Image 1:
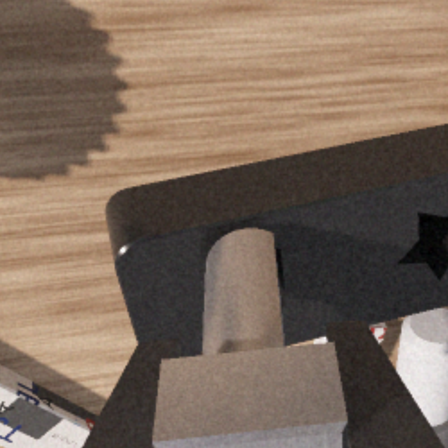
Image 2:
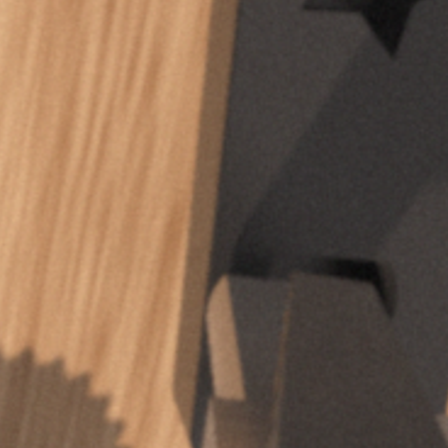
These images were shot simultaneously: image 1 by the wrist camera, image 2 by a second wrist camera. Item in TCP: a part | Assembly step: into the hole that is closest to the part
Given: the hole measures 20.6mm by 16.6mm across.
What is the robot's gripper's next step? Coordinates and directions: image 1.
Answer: Tilt the part's rear end 11 deg right and 7 deg to the far side, pivoting on its tip. Shift the part 9 mm to the far side. Then slide it straight in.

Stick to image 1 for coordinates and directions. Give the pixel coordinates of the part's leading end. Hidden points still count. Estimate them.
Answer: [251, 267]

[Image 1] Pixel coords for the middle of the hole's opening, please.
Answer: [257, 284]

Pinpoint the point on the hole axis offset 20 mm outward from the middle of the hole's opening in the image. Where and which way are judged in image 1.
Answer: [281, 342]

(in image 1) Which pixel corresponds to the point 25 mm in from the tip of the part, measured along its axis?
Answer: [254, 342]

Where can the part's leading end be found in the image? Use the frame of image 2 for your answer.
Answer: [275, 315]

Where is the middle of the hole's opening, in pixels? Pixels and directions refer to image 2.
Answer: [330, 298]

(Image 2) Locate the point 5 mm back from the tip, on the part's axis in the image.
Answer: [279, 333]

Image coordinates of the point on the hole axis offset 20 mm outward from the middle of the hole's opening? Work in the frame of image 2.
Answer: [370, 342]

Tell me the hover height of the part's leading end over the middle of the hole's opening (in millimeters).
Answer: 5

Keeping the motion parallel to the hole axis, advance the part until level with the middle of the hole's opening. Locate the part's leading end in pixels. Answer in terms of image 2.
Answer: [268, 305]

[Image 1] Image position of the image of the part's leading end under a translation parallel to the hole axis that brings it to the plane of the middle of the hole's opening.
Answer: [245, 253]
